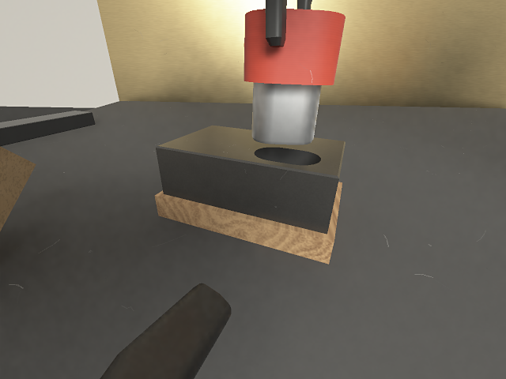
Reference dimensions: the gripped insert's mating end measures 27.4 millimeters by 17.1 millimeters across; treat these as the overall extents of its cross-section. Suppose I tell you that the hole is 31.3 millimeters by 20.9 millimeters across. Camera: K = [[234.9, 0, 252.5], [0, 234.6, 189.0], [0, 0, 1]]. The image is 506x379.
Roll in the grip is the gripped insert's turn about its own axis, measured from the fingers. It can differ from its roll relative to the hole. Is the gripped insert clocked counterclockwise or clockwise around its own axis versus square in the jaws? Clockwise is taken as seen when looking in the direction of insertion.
counterclockwise
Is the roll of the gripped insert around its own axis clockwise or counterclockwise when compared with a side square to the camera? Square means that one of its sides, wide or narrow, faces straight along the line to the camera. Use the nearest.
counterclockwise
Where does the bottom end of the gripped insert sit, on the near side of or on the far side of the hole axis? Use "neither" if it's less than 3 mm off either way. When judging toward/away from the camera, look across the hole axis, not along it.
neither
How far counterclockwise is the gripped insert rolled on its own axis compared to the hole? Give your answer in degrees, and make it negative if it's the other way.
+22
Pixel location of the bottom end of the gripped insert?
x=282, y=139
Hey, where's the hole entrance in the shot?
x=286, y=155
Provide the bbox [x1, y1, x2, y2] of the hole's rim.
[254, 147, 320, 165]
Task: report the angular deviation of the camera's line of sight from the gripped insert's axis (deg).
75°
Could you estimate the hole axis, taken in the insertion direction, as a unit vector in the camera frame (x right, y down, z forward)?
[-0.03, 0.89, 0.46]
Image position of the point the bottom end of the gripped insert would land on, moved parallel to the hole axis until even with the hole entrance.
x=280, y=155
